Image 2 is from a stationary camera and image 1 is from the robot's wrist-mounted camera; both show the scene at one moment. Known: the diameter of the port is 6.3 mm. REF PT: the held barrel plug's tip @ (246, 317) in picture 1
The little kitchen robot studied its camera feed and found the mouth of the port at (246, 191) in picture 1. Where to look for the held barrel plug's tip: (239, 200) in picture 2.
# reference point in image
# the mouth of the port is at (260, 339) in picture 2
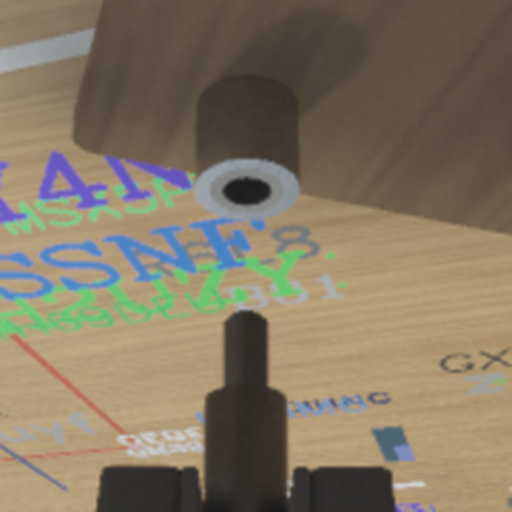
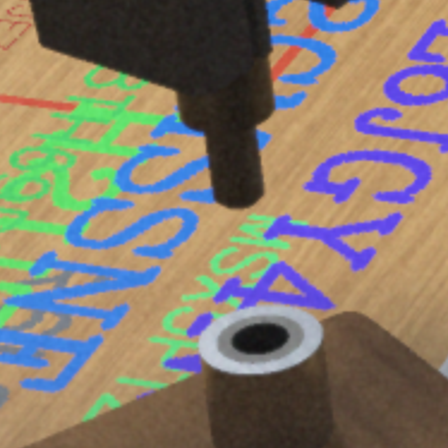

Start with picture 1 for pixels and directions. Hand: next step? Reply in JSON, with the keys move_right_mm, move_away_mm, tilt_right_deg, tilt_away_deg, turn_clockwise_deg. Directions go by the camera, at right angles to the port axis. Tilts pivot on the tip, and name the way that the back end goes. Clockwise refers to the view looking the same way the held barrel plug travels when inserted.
{"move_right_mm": 0.0, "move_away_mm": -0.2, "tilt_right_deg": 0, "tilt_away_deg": 0, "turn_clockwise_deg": 0}
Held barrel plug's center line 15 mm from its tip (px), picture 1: (245, 432)
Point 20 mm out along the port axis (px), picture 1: (246, 335)
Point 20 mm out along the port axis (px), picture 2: (238, 179)
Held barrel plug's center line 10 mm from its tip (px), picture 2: (228, 118)
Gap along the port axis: 17 mm
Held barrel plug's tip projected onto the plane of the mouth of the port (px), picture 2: (259, 338)
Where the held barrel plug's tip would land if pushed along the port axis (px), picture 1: (246, 192)
